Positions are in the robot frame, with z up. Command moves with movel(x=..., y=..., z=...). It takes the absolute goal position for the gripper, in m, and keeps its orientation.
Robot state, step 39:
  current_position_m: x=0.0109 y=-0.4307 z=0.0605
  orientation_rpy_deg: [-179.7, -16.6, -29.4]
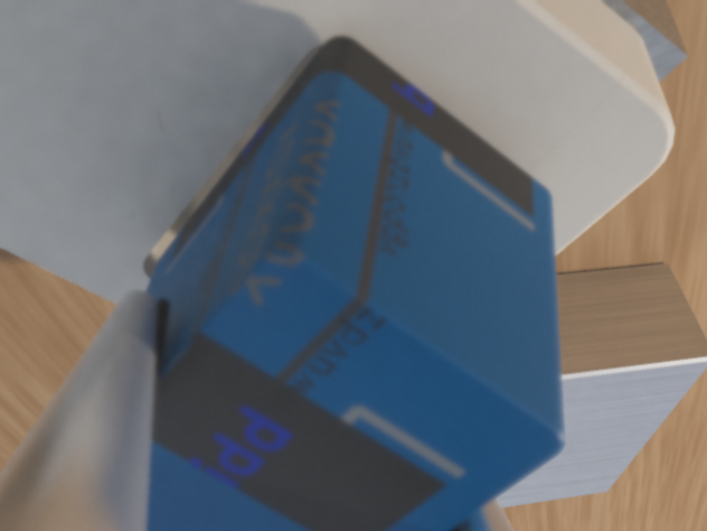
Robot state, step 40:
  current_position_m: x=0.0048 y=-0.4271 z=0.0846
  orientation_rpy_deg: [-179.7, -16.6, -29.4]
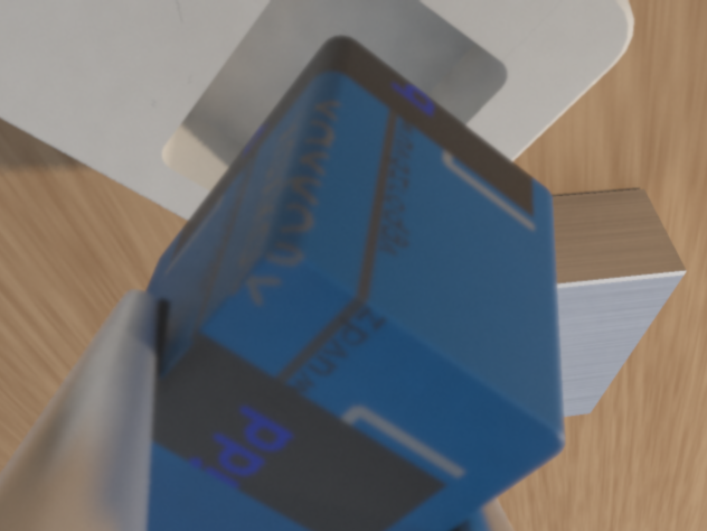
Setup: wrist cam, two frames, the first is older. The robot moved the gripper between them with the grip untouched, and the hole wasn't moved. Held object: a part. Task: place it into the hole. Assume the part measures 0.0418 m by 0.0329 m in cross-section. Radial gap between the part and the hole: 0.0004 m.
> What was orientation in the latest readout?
[-179.7, -16.6, -29.4]
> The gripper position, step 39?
x=0.0109 y=-0.4307 z=0.0605
